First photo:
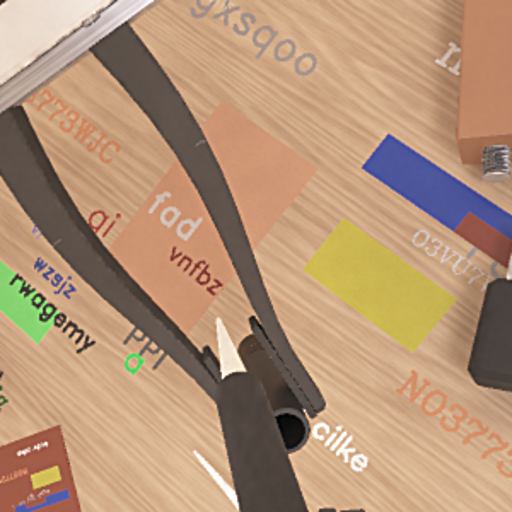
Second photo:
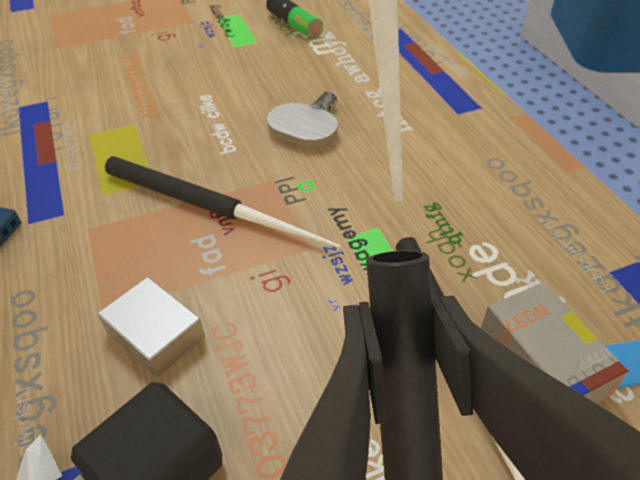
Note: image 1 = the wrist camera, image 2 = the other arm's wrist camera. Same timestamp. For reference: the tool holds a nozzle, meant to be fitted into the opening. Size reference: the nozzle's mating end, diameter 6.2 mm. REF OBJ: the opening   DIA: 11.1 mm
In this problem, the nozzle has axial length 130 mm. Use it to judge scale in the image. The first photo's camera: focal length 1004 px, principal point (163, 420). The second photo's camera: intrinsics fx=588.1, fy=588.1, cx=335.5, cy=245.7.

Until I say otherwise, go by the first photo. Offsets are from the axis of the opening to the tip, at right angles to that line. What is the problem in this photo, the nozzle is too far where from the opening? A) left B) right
A

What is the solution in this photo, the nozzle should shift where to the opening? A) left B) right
B

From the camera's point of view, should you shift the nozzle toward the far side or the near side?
The far side
